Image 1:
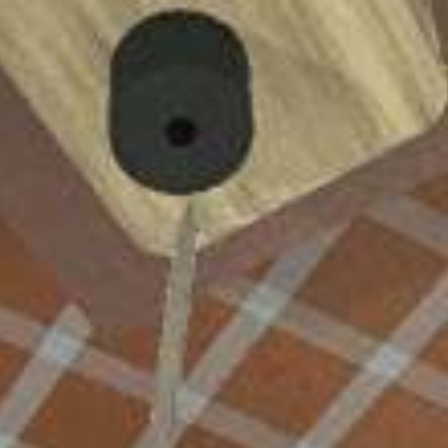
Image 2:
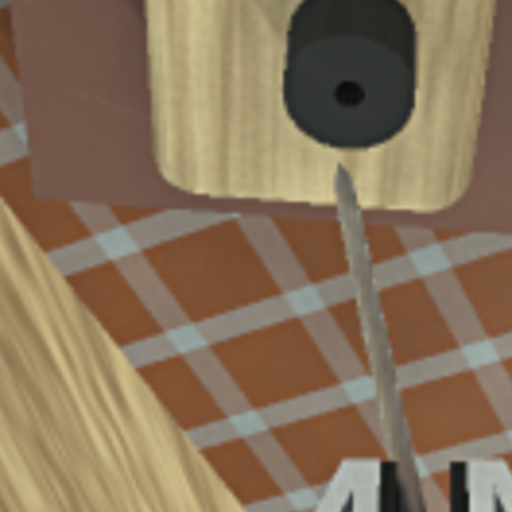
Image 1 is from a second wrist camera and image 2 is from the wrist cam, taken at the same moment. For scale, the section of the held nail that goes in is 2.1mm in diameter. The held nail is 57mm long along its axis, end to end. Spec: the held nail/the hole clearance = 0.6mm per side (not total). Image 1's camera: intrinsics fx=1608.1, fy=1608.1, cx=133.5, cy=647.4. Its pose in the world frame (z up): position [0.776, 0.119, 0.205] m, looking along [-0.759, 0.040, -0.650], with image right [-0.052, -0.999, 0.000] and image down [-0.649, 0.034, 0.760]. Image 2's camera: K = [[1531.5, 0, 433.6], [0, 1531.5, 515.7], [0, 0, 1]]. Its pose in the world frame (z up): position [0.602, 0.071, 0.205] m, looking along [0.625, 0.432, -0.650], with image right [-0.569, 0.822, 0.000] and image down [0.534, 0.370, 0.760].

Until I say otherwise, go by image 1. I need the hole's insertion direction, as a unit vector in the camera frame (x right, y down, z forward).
[0.00, -0.76, 0.65]
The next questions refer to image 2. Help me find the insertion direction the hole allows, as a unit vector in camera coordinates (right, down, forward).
[0.00, -0.76, 0.65]
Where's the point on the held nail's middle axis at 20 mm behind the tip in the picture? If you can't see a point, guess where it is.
(364, 284)
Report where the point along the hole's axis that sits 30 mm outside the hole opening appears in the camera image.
(337, 275)
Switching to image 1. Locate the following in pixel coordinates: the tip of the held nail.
(190, 205)
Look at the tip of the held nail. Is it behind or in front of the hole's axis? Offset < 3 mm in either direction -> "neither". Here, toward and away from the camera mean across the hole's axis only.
neither
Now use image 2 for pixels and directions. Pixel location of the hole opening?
(349, 94)
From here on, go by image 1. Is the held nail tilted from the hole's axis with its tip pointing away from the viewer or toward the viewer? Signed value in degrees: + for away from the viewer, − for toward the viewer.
-7
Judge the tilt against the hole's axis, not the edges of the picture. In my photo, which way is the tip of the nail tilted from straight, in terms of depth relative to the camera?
Toward the camera
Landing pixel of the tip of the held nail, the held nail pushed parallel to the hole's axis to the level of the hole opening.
(187, 130)
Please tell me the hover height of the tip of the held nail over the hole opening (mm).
12.9
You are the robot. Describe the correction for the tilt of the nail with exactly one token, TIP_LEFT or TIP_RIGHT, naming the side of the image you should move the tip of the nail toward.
TIP_LEFT
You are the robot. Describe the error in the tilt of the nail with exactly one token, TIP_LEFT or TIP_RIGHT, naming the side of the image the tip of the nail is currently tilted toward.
TIP_RIGHT
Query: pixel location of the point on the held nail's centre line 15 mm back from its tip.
(175, 320)
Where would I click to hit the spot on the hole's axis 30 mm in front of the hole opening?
(187, 320)
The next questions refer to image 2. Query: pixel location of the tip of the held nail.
(339, 164)
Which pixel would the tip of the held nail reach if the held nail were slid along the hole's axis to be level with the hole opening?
(343, 92)
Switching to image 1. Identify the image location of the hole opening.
(181, 132)
